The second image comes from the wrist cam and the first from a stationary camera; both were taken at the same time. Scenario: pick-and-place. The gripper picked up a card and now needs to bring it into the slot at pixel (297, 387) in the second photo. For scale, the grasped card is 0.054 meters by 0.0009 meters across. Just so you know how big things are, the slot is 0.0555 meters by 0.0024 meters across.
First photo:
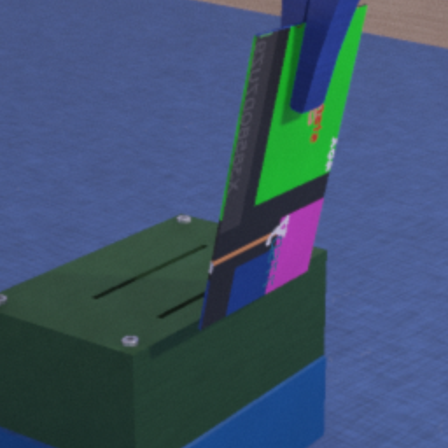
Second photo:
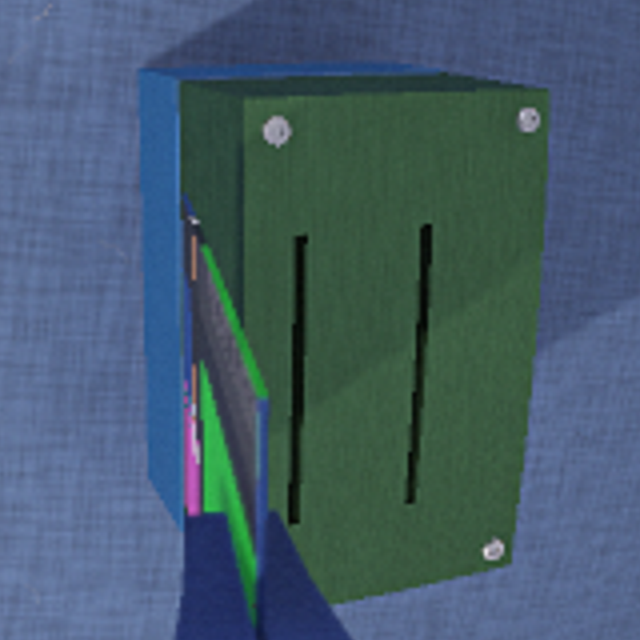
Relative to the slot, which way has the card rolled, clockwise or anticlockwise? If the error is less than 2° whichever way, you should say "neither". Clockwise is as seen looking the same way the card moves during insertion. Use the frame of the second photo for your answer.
neither
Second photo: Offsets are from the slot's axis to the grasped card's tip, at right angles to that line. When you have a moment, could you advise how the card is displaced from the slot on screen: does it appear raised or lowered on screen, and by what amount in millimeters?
Raised, 10 mm
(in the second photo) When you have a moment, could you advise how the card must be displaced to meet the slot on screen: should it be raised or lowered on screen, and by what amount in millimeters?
Lowered, 10 mm
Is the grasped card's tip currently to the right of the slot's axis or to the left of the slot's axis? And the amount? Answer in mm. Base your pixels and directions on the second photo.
22 mm left
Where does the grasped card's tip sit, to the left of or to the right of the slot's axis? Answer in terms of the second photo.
Left
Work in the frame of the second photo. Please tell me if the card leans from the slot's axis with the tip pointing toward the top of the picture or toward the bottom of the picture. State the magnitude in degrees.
0.5° up
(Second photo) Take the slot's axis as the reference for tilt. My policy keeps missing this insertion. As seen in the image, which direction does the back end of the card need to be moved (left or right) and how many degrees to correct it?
Right, 12.1 degrees
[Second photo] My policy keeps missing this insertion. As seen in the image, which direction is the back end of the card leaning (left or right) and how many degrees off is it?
Left, 12.1 degrees
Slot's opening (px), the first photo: (215, 288)
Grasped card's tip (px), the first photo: (255, 298)
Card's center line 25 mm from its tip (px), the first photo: (271, 223)
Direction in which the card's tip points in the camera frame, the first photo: [-0.20, 0.87, 0.45]
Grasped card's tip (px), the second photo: (187, 356)
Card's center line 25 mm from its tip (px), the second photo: (200, 415)
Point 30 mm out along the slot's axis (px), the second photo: (371, 454)
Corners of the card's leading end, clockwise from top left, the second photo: (181, 203), (187, 203), (191, 495), (186, 495)
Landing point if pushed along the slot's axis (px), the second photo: (178, 346)
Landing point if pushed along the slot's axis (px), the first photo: (255, 315)
